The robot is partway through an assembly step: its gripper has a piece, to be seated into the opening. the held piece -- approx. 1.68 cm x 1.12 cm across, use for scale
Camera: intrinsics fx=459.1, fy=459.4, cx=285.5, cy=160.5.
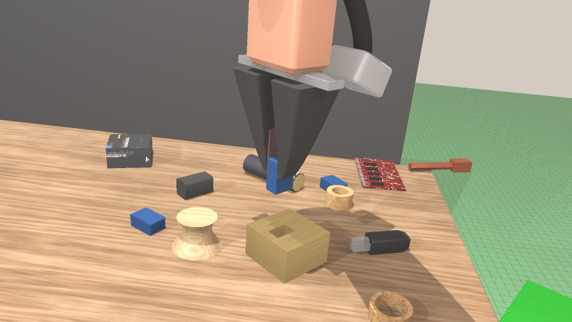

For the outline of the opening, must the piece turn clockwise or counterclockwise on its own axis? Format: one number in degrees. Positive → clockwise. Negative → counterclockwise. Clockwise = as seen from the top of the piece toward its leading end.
0
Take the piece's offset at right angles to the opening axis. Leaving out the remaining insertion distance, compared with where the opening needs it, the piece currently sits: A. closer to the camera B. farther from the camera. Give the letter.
B
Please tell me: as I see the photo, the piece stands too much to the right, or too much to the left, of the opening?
Too much to the left
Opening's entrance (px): (281, 231)
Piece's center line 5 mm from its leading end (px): (279, 183)
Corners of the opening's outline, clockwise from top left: (267, 231), (284, 224), (294, 230), (277, 238)
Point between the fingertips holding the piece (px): (278, 173)
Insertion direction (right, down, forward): [-0.07, 0.92, 0.38]
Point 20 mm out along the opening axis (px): (283, 208)
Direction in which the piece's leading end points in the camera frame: [-0.07, 0.92, 0.38]
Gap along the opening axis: 3.18 cm
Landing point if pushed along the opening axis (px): (276, 226)
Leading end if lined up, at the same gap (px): (284, 194)
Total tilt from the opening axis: 0°
